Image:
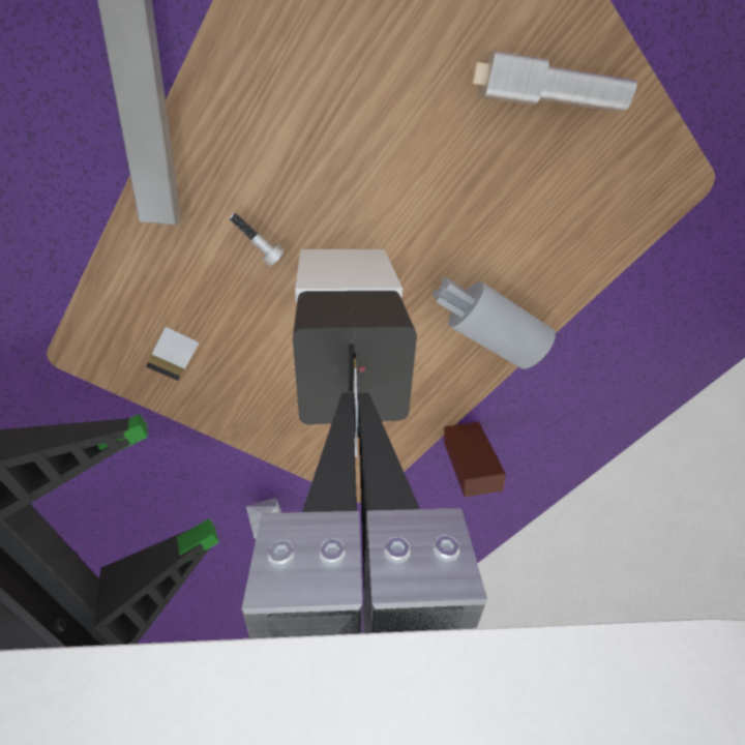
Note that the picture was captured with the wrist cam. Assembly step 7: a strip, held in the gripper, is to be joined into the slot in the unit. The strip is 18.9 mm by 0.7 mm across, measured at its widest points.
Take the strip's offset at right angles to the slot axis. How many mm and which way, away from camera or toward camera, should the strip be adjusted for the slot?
1.6 mm toward the camera.
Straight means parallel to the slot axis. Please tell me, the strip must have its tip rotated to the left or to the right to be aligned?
To the left.
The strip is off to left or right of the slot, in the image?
Right
